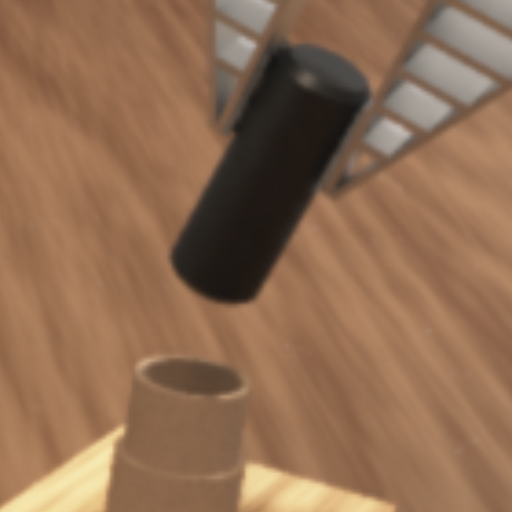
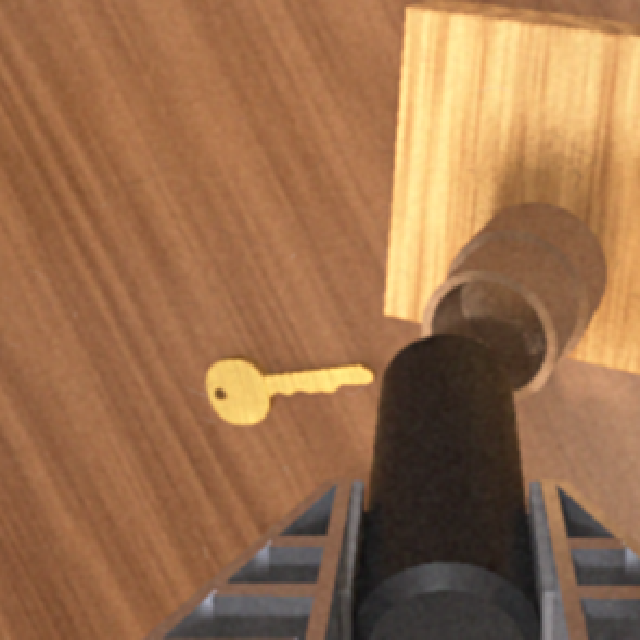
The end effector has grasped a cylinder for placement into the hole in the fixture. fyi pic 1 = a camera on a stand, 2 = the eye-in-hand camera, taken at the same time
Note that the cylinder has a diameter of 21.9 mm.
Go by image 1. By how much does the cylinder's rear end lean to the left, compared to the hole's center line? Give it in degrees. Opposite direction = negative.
-18

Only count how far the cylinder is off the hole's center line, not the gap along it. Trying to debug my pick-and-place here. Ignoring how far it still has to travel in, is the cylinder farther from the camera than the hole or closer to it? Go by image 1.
Farther

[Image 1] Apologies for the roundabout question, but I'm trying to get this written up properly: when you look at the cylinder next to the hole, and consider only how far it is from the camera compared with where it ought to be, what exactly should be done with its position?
Move it closer to the camera

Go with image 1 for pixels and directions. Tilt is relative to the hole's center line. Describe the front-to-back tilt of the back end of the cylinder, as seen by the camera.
Leaning toward the camera

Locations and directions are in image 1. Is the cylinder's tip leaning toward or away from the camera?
It's leaning away from the camera.
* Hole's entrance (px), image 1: (192, 377)
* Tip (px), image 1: (210, 280)
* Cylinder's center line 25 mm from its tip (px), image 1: (260, 189)
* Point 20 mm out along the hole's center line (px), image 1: (206, 294)
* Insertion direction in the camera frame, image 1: [-0.07, 0.91, 0.42]
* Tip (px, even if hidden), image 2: (446, 387)
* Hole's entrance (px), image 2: (487, 337)
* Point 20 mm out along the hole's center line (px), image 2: (452, 384)
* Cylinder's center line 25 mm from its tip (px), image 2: (446, 480)
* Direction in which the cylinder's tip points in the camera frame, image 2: [0.02, -0.29, 0.96]
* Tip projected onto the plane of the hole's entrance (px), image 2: (487, 332)
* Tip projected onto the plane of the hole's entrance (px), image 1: (194, 375)

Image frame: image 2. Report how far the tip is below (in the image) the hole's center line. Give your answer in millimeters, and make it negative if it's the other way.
-1
